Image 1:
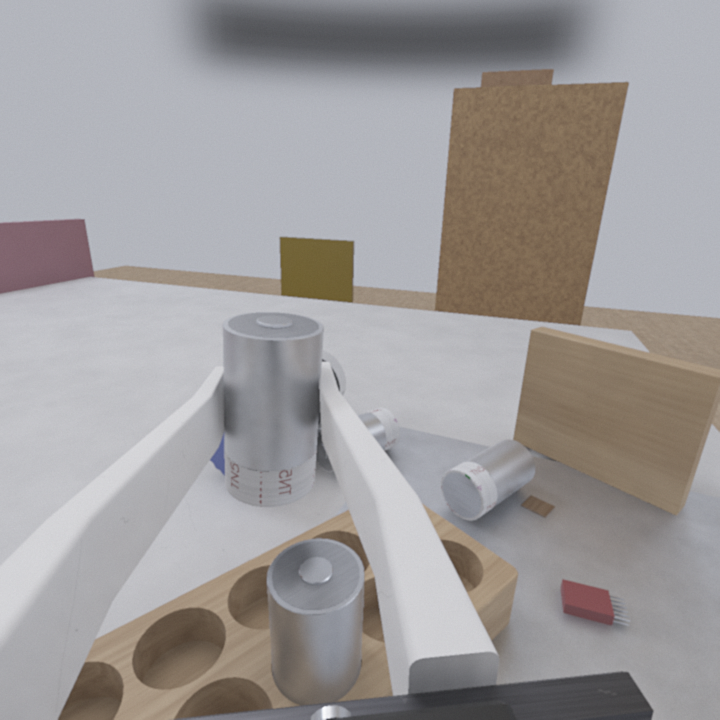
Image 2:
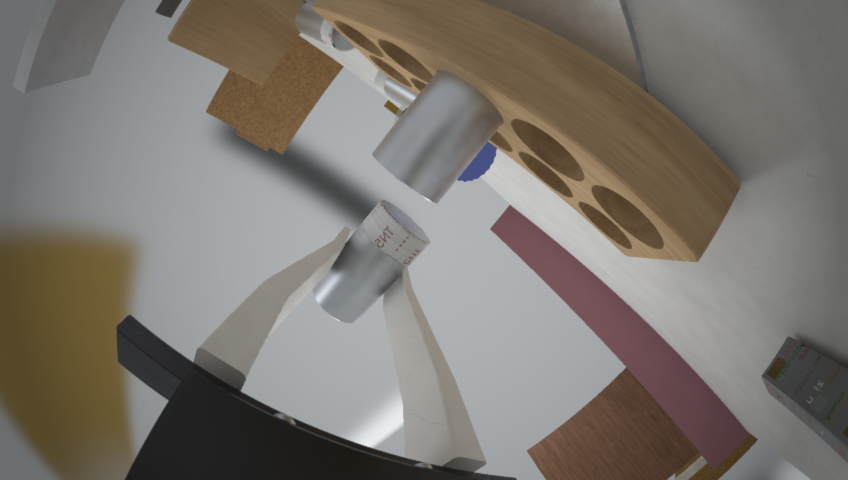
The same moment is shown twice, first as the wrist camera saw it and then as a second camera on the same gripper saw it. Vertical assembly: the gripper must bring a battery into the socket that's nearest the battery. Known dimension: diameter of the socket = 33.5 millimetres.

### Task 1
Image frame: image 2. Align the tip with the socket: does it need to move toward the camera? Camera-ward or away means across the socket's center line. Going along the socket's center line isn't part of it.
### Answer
No
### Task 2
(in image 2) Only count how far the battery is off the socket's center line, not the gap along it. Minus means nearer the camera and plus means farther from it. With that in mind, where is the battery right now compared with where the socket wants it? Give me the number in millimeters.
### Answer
-5.0 mm
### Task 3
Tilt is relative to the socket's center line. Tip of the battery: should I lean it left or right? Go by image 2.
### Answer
Left.
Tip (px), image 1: [270, 479]
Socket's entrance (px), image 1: [267, 594]
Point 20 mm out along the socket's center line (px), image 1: [265, 558]
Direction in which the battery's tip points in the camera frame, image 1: [-0.09, 0.94, 0.34]
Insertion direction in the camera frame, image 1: [-0.03, 0.94, 0.34]
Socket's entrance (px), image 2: [486, 130]
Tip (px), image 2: [406, 220]
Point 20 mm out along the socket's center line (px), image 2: [462, 160]
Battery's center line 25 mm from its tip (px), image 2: [375, 256]
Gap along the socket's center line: 61.3 mm
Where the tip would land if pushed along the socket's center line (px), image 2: [482, 125]
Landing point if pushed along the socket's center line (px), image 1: [276, 602]
